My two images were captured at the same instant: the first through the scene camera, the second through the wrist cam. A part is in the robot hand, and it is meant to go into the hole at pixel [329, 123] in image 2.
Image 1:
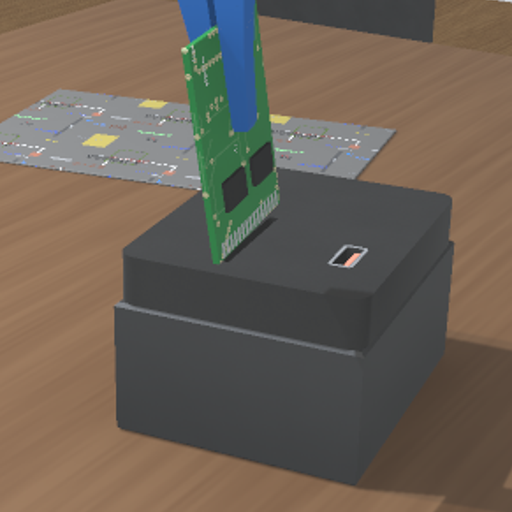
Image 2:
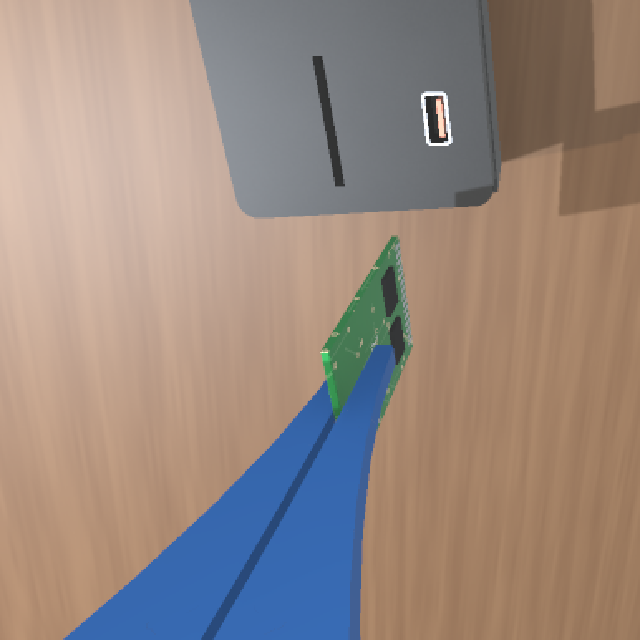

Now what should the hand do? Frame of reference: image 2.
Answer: Tilt the part's rear end 6.1 deg right and 6.1 deg up in the image, pivoting on its leading end. Turn it 2.3 deg counterclockwise, as seen from its rear end. Move the part 17.2 mm left and 40.5 mm up in the image. Then guide it straight in.
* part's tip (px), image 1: [248, 232]
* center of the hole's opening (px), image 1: [249, 238]
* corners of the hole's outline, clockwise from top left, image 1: [219, 260], [269, 216], [278, 218], [228, 262]
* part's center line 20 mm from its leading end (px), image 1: [237, 151]
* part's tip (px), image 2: [403, 292]
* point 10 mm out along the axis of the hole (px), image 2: [318, 131]
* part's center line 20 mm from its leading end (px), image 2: [381, 336]
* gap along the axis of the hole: 19.5 mm
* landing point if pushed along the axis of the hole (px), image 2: [414, 264]
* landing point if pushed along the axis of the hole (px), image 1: [246, 309]

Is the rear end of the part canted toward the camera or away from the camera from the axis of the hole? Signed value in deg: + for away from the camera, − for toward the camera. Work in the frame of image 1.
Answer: -3.1

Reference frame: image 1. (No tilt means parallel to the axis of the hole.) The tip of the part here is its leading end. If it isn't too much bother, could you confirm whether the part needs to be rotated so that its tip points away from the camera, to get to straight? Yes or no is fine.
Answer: No
